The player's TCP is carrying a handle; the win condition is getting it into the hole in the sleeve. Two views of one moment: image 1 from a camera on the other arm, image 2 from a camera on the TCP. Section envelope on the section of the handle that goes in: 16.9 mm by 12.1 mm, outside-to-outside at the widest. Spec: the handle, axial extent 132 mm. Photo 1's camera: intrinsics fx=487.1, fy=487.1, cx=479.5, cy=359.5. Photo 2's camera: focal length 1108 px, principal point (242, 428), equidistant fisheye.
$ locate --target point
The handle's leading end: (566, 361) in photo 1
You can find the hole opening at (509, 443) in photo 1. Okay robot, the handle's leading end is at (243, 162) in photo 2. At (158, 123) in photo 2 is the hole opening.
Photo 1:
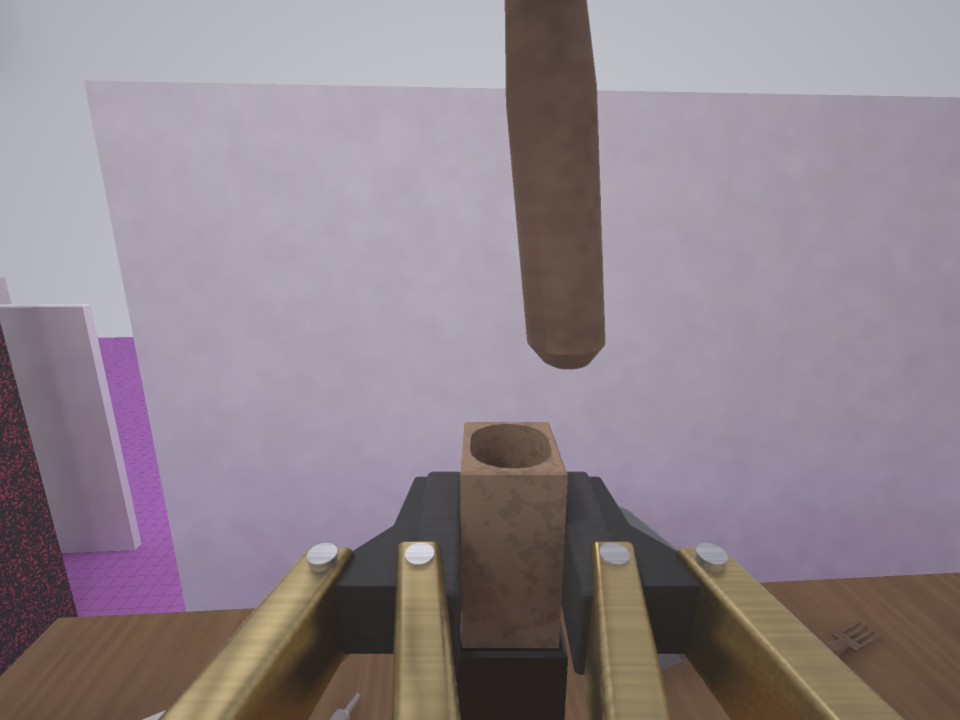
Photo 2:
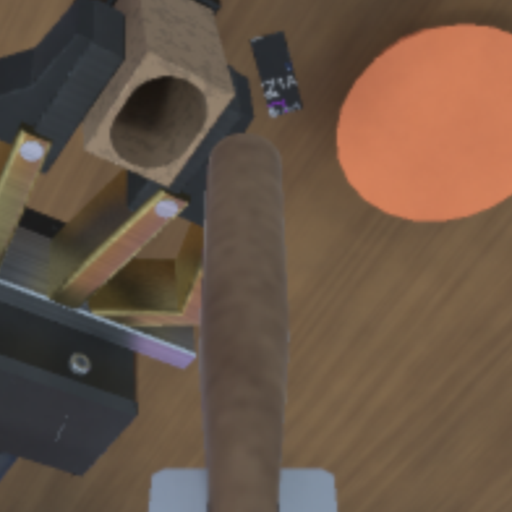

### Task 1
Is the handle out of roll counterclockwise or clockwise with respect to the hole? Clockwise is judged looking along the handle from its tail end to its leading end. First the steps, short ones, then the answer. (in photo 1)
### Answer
Across its leading end, its midline runs from (550, 365) to (580, 356)
Matched to the hole, that would run from (547, 363) to (584, 359)
So it's rolled about 27° counterclockwise
Answer: Counterclockwise

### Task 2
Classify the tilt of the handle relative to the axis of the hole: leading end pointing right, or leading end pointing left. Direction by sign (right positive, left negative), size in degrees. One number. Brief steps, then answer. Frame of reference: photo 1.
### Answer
Leading end at (566, 361)
50 mm back along its center line: (548, 73)
If it were straight, that would be at (579, 77)
The difference has a component of 32.0 px left
At about 6.08 px/mm, that's 32.0 / 6.08 = 5.3 mm
Its tail end leans asin(5.3 / 50) = 6° that way, so its leading end points right
Answer: 6

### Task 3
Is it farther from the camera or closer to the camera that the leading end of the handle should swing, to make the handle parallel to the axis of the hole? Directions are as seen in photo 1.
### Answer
Closer

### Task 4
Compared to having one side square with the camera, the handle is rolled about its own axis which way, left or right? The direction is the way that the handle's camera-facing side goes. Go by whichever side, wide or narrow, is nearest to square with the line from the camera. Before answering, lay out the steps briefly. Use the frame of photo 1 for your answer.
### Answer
Across its leading end, its midline runs from (550, 365) to (580, 356)
Square to the camera, that would run from (547, 362) to (584, 360)
So it's rolled about 36° right
Answer: Right

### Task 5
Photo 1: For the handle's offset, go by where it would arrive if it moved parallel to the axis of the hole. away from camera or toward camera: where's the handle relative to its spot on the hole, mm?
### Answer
away from camera, 8.4 mm

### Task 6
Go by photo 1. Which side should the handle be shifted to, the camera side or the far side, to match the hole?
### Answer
The camera side, 8.4 mm.

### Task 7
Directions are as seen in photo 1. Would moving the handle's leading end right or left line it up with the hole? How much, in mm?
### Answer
Left, 10.3 mm

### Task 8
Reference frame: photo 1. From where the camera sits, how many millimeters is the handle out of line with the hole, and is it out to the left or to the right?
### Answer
10.3 mm, to the right
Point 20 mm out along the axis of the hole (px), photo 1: (511, 341)
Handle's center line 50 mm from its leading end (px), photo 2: (243, 365)
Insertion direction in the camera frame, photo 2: [-0.14, -0.73, 0.67]
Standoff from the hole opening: 14.4 mm
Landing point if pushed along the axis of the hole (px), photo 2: (232, 119)
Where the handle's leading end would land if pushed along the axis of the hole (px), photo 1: (562, 429)

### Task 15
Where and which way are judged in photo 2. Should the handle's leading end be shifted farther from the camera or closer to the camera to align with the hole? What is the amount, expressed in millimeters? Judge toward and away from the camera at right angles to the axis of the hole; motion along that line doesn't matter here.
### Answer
Closer, 2.3 mm

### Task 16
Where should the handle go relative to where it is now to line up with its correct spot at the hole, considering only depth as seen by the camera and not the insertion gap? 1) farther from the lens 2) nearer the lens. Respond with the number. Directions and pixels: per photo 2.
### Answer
2
